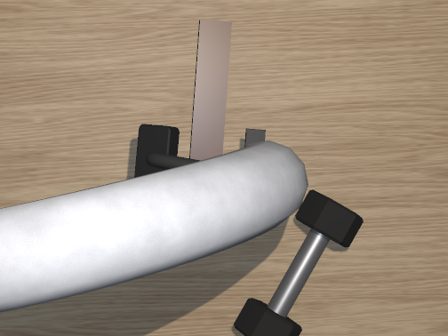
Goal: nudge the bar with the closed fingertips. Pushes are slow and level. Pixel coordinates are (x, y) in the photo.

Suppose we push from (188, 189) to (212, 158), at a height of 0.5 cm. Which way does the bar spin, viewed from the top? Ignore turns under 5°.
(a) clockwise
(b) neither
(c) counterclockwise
c

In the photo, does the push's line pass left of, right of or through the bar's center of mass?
Right of it

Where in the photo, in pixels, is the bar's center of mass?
(209, 99)
